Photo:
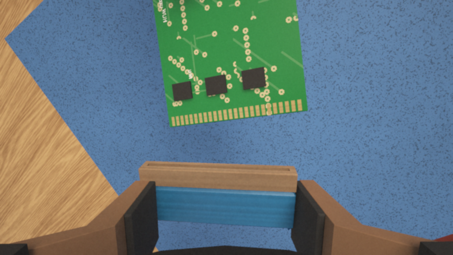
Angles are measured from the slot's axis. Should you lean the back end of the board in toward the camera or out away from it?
toward

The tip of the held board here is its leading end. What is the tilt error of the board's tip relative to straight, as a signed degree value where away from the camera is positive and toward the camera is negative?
-15°

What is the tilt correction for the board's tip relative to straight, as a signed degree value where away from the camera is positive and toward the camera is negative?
+15°

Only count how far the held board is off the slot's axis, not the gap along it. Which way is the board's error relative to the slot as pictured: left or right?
Right

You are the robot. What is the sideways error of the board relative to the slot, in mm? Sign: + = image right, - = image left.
+6.1 mm

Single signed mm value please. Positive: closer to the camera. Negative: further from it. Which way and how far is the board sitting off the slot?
-4.3

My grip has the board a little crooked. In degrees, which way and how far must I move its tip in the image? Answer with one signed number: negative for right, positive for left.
6°
